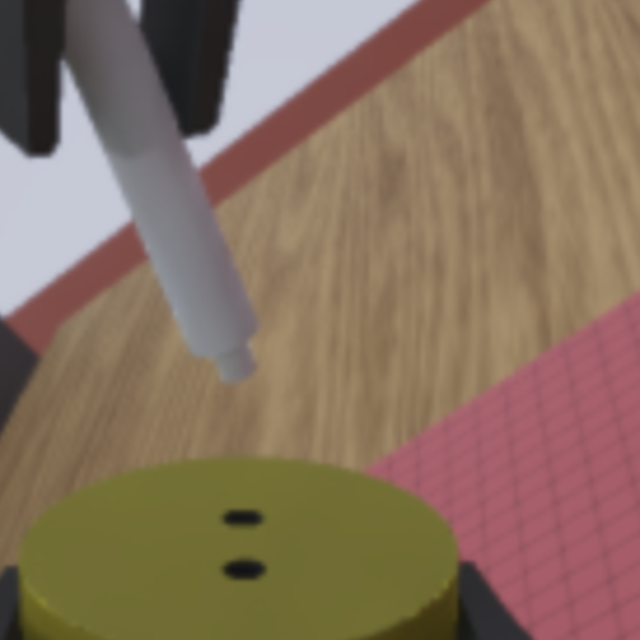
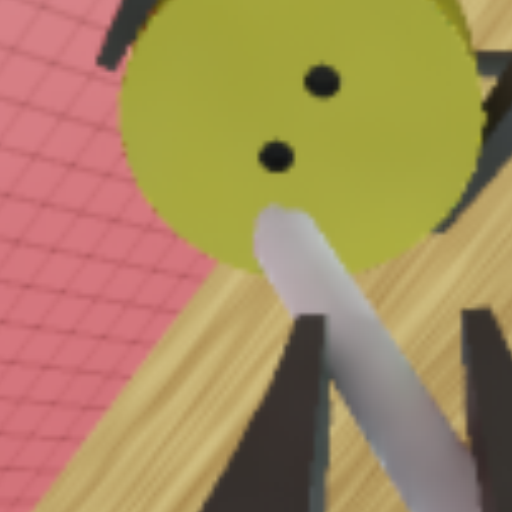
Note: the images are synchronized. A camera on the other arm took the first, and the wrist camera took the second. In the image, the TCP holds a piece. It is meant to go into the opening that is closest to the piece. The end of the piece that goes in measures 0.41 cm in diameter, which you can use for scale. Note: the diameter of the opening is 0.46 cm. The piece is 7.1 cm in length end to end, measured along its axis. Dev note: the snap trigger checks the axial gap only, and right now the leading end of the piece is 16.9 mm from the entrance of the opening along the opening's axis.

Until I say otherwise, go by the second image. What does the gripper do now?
Tilt the piece's back end 21° to the left, pivoting on its tip. Then slide it straight in.
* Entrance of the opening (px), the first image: [243, 518]
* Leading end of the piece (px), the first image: [239, 372]
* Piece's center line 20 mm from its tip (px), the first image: [169, 206]
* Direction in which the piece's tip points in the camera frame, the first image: [0.34, 0.84, 0.43]
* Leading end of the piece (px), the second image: [271, 219]
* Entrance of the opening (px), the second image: [276, 156]
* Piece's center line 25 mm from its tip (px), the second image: [345, 335]
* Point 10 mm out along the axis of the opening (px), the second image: [273, 192]
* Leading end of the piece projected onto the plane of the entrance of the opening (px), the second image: [278, 158]
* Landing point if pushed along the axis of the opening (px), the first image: [241, 517]
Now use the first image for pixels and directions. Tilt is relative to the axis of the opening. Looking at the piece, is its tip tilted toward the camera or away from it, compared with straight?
away
